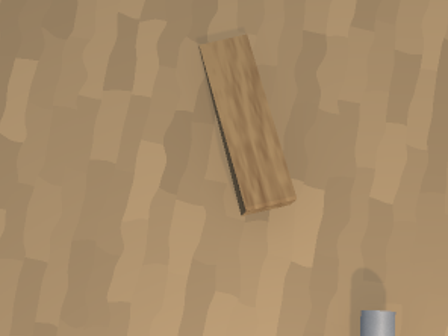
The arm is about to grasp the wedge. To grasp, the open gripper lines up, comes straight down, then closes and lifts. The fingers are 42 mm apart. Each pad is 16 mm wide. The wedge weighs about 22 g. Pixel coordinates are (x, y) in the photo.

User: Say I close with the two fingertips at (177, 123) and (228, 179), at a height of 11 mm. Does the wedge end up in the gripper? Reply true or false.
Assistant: false
